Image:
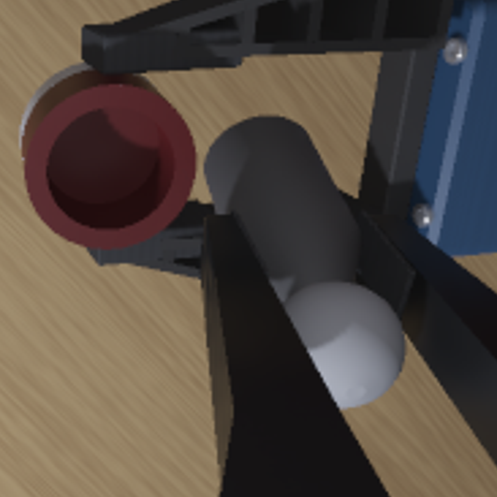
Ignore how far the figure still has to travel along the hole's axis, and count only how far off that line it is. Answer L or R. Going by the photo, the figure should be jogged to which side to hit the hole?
L
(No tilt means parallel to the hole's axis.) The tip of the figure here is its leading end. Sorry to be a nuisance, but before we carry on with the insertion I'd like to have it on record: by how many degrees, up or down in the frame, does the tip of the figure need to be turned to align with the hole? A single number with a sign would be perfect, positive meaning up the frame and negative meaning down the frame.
-17°
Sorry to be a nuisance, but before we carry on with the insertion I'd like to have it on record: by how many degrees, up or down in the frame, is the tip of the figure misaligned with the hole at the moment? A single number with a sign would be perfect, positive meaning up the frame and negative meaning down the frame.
+17°
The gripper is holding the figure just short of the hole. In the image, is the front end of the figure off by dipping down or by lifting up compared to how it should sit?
up
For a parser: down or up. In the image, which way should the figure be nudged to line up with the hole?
down
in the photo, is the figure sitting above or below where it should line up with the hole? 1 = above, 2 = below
1
